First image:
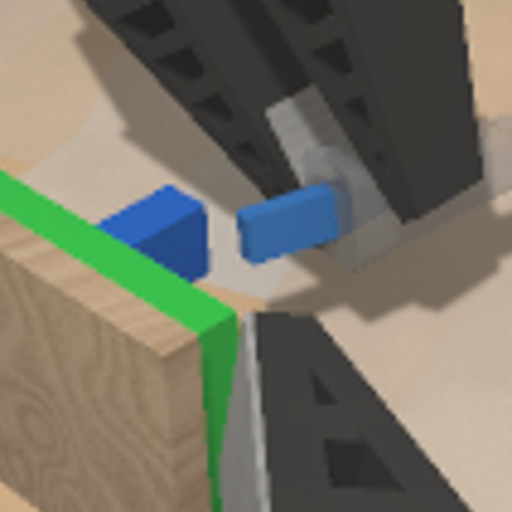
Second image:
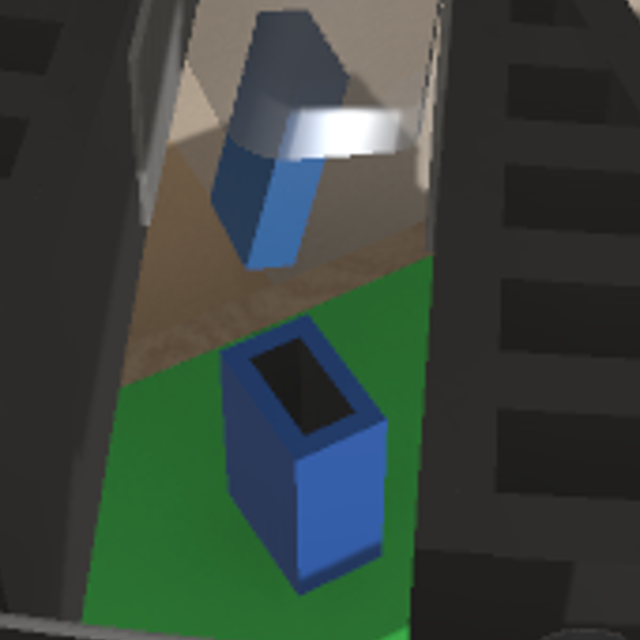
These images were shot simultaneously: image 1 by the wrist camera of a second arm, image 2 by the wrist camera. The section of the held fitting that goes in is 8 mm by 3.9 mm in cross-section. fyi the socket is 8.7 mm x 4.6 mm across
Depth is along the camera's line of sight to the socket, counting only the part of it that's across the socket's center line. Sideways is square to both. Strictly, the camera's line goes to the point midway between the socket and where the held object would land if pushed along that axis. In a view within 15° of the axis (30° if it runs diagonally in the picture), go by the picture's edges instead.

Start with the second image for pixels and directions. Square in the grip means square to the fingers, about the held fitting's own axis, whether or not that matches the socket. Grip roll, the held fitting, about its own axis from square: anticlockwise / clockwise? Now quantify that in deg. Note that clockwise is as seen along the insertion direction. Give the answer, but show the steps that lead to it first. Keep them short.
Across its tip, its midline runs from (226, 236) to (274, 231)
Square in the fingers, that would run from (225, 227) to (275, 240)
So it's rolled about 28° anticlockwise
Answer: 28° anticlockwise
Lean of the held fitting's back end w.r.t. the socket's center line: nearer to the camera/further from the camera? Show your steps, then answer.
Tip at (250, 234)
10 mm back along its center line: (278, 134)
If it were straight, that would be at (248, 145)
The difference has a component of 14.4 px further from the camera
At about 9.93 px/mm, that's 14.4 / 9.93 = 1.5 mm
Its back end leans asin(1.5 / 10) = 9° that way, so its tip points nearer to the camera
Answer: Further
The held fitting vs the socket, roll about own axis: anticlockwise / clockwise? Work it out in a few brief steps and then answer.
Across its tip, its midline runs from (226, 236) to (274, 231)
Matched to the socket, that would run from (228, 238) to (272, 229)
So it's rolled about 8° clockwise
Answer: Clockwise
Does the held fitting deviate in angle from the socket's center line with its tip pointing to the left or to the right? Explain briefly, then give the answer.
Tip at (250, 234)
10 mm back along its center line: (278, 134)
If it were straight, that would be at (248, 145)
The difference has a component of 30.0 px to the right
At about 13.7 px/mm, that's 30.0 / 13.7 = 2.2 mm
Its back end leans asin(2.2 / 10) = 13° that way, so its tip points to the left
Answer: Left
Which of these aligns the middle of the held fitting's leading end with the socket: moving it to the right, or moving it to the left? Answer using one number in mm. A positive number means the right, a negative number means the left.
3.7
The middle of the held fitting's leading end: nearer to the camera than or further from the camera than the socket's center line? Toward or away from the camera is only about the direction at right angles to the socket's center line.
Further
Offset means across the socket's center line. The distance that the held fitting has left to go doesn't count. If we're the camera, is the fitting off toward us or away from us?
away from us
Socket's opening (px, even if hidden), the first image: (189, 228)
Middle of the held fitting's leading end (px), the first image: (243, 238)
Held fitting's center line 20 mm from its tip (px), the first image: (354, 202)
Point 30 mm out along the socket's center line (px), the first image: (329, 148)
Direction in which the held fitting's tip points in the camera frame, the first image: [-0.90, 0.26, -0.36]
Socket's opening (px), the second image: (302, 385)
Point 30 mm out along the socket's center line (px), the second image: (301, 123)
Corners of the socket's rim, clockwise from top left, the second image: (248, 358), (299, 336), (356, 412), (304, 436)
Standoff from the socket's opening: 10.9 mm
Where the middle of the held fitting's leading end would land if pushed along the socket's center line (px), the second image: (253, 321)
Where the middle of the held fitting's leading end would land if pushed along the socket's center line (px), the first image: (191, 269)
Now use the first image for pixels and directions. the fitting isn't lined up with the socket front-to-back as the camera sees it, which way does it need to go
forward, toward the camera
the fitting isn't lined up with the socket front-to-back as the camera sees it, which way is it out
back, away from the camera
